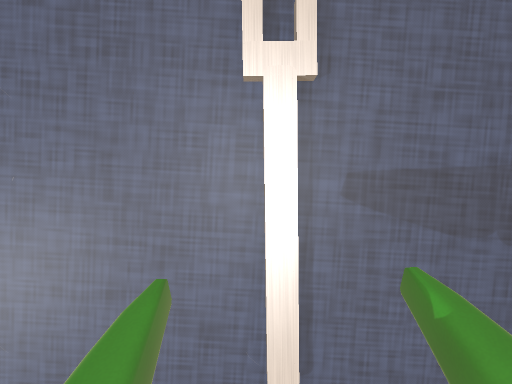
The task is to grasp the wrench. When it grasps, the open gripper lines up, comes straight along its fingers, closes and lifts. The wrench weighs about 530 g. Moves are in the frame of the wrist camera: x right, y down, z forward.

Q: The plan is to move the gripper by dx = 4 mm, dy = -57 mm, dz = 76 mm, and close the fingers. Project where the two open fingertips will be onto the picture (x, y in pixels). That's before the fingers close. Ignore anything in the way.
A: [210, 153] and [350, 147]

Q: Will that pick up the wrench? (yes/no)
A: no
